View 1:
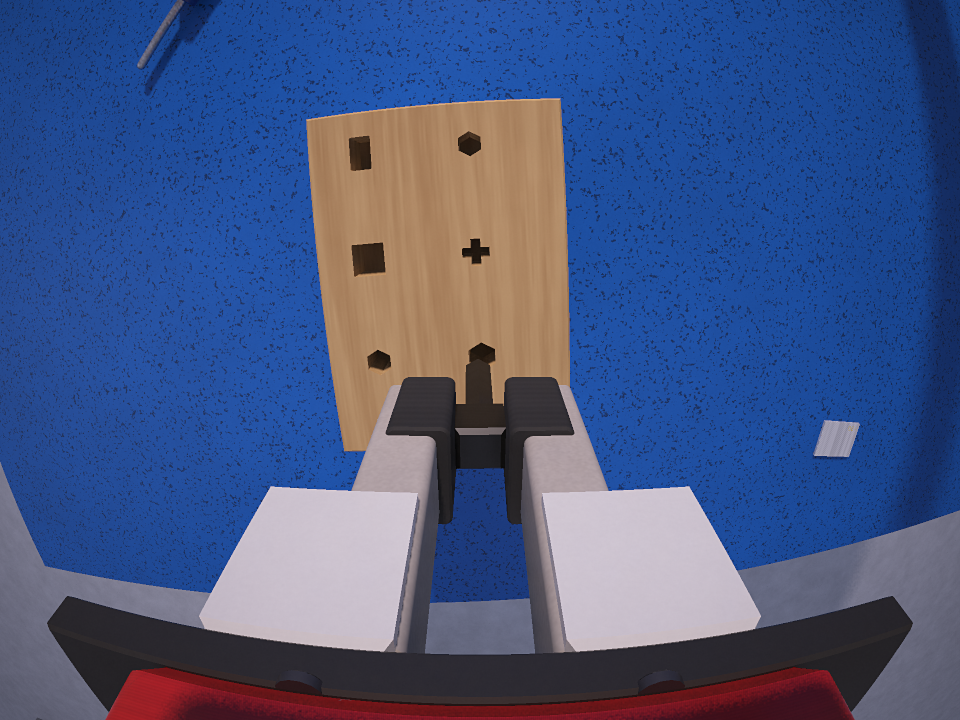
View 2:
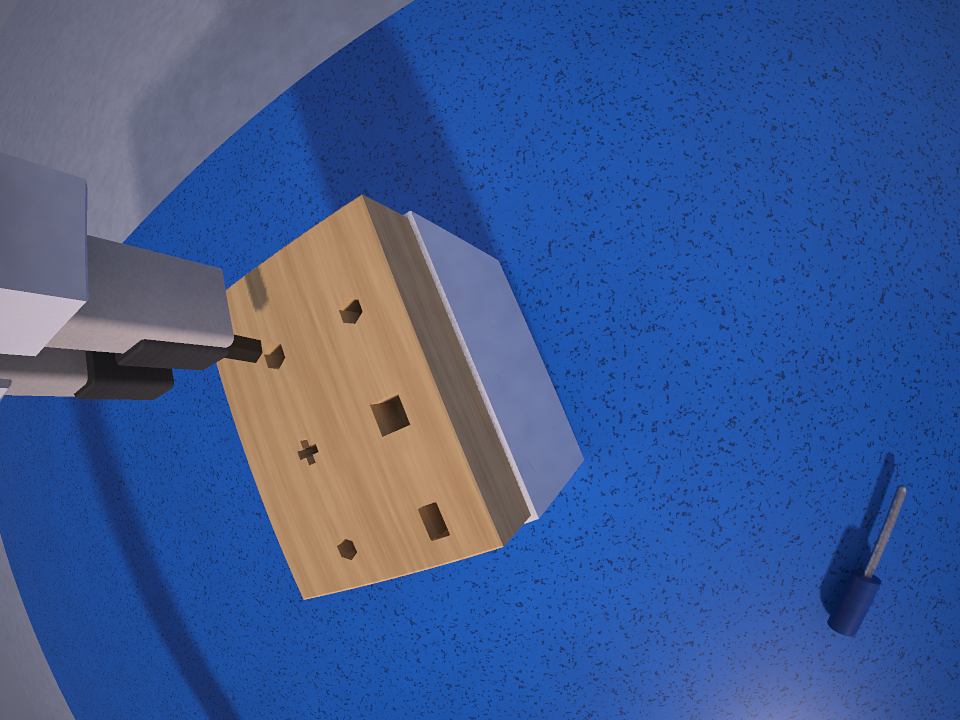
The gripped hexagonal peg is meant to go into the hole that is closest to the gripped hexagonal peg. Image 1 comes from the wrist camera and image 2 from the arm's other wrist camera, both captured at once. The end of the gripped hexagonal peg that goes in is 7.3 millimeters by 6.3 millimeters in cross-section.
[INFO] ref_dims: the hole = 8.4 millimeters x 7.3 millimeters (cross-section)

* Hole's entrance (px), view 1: (482, 357)
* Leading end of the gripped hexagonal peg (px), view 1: (478, 371)
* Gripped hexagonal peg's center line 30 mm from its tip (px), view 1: (479, 435)
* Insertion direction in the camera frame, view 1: [0.00, -0.29, 0.96]
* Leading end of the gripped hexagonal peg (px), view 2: (254, 350)
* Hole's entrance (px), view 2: (274, 356)
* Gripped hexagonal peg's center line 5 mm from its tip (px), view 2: (240, 348)
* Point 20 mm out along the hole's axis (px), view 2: (224, 355)
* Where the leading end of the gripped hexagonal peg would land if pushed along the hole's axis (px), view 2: (276, 351)
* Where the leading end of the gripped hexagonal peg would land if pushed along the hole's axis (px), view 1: (478, 360)
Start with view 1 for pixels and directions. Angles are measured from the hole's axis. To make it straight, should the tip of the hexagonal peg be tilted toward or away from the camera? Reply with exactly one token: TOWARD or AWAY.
AWAY
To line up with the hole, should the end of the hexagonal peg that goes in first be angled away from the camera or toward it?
away
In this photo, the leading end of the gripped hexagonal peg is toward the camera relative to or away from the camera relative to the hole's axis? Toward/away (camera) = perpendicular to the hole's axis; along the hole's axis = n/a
Away
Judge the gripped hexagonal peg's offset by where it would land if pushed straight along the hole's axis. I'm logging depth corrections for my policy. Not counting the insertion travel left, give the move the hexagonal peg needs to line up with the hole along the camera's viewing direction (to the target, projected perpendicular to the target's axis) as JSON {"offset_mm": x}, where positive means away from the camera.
{"offset_mm": -1}
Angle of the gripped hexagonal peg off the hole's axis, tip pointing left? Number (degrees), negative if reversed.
+1
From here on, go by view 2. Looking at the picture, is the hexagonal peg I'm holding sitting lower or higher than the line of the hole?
higher
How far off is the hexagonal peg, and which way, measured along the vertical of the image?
1 mm toward the top
